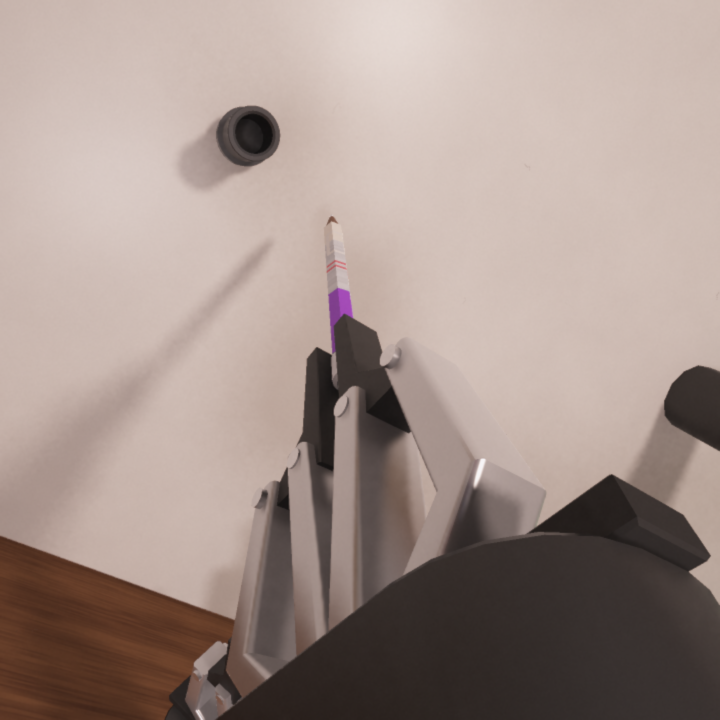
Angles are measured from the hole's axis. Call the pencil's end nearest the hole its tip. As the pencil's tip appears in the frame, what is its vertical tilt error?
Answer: Tip tilted up
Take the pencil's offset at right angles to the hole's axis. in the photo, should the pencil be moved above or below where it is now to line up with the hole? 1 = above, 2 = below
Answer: 1
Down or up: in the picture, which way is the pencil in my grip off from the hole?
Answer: down
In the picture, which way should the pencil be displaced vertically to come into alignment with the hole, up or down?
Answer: Up
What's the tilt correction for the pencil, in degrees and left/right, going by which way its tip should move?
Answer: 11.8° left
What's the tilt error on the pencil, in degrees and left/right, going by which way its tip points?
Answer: 11.8° right
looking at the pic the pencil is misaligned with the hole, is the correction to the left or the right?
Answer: to the left
